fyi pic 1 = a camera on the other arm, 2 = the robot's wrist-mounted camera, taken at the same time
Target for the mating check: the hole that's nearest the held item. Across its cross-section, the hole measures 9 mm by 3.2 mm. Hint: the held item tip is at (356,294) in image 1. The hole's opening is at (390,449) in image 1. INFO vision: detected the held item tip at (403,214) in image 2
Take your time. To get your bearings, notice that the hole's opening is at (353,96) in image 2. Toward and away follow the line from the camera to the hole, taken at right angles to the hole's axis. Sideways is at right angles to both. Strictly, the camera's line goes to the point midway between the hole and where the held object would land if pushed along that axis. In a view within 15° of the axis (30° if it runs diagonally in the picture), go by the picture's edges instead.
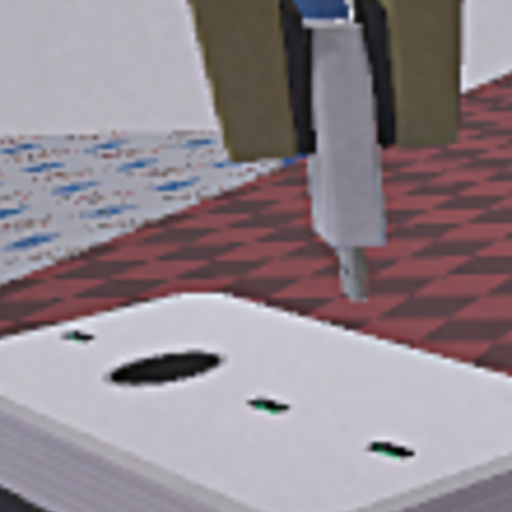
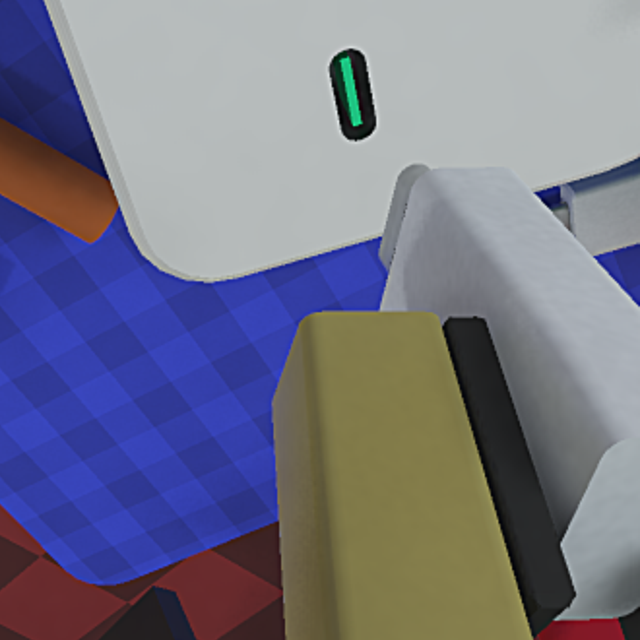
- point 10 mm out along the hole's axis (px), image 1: (376,376)
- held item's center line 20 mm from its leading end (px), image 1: (339,130)
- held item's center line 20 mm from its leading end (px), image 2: (516,379)
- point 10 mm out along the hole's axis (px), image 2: (378,148)
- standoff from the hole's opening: 21 mm
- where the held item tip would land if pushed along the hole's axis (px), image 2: (346,94)
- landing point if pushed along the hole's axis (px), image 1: (385,450)
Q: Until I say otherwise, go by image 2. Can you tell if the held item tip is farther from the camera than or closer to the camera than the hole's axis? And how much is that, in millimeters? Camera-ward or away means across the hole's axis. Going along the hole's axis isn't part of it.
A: 0 mm
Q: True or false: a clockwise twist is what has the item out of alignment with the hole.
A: True
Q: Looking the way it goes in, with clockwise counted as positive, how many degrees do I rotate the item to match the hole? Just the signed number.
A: -21
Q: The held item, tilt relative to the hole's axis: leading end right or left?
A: left
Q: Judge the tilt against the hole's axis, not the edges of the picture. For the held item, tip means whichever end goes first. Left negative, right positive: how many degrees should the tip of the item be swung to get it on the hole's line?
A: 5°
